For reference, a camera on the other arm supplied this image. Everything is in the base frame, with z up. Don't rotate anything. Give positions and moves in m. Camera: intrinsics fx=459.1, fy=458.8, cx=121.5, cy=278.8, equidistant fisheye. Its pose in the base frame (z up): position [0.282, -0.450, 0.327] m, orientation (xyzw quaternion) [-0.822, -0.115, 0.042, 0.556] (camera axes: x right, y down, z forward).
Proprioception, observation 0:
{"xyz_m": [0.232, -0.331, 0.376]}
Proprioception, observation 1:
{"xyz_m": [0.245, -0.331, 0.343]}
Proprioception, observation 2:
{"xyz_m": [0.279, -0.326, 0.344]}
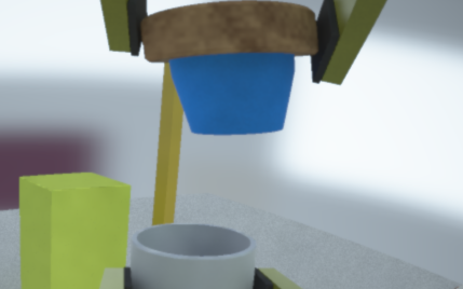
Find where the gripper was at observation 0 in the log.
[0.232, -0.331, 0.376]

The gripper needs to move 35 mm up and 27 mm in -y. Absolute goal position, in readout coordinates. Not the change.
[0.279, -0.353, 0.379]

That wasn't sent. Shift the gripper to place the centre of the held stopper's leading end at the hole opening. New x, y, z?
[0.270, -0.323, 0.312]
